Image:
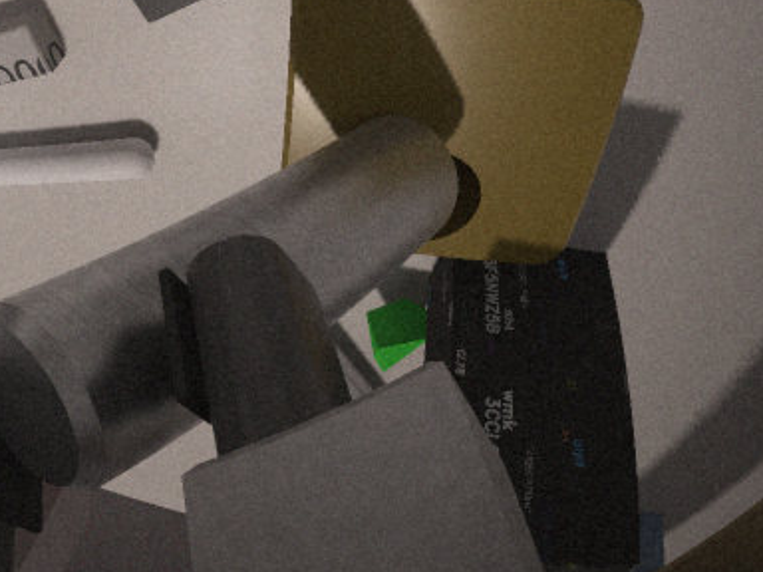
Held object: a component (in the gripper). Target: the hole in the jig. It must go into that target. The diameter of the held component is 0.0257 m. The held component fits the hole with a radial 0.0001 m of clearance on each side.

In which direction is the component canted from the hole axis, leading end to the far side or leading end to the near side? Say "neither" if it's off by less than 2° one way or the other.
far side

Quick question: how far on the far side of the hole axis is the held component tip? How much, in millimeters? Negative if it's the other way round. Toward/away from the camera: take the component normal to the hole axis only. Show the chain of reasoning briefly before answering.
Leading end at (403, 176), hole at (422, 198)
Gap along the axis ≈ 8.1 mm
Pushed straight in, it lands at (403, 150)
Its miss has a component of 48.9 px to the near side
Scale that way ≈ 3.69 px/mm
Offset = 48.9 / 3.69 = 13.3 mm
Answer: -13.3

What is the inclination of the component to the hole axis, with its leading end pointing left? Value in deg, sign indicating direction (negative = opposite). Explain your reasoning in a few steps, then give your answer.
Leading end at (403, 176)
50 mm back along its center line: (241, 286)
If it were straight, that would be at (384, 396)
The difference has a component of 149.5 px left
At about 6.82 px/mm, that's 149.5 / 6.82 = 21.9 mm
Its rear end leans asin(21.9 / 50) = 26° that way, so its leading end points right
Answer: -26
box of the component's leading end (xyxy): [356, 122, 452, 227]
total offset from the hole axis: 13.9 mm
